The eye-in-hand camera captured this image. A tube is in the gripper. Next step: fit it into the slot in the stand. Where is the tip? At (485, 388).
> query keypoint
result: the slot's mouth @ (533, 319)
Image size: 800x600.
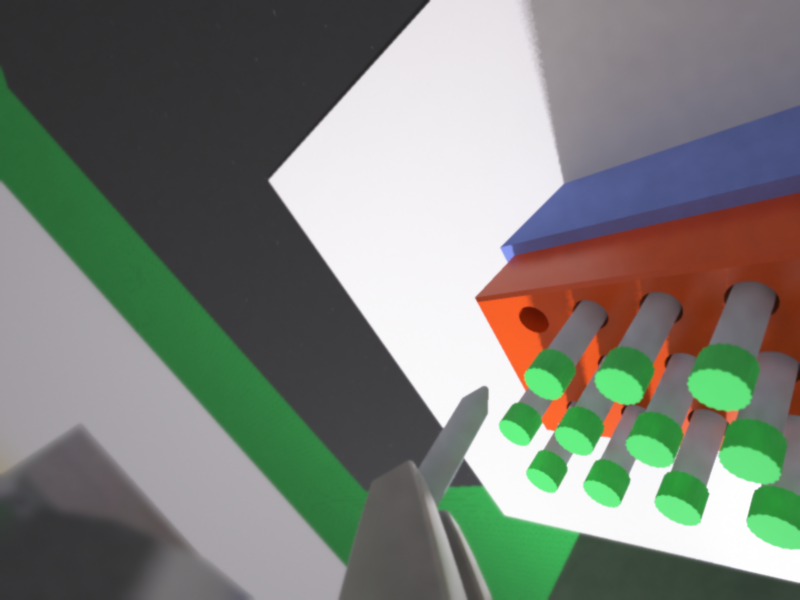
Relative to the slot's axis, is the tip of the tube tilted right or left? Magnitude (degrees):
left, 6 deg

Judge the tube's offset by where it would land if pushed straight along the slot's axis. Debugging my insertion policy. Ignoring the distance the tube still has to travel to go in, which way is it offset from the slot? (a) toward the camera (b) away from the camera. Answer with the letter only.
b

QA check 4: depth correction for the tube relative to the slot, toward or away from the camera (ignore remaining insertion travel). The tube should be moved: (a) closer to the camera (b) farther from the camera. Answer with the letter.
a

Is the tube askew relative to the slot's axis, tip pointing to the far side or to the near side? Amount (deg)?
far side, 3 deg

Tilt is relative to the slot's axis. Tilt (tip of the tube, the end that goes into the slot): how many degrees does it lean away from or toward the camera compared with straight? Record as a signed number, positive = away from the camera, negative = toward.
3°
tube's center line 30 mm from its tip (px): (438, 469)
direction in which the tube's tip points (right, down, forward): [0.52, -0.58, 0.63]
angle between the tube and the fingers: 43 deg
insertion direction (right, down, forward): [0.61, -0.56, 0.56]
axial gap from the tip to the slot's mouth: 32 mm
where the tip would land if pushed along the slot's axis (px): (534, 324)
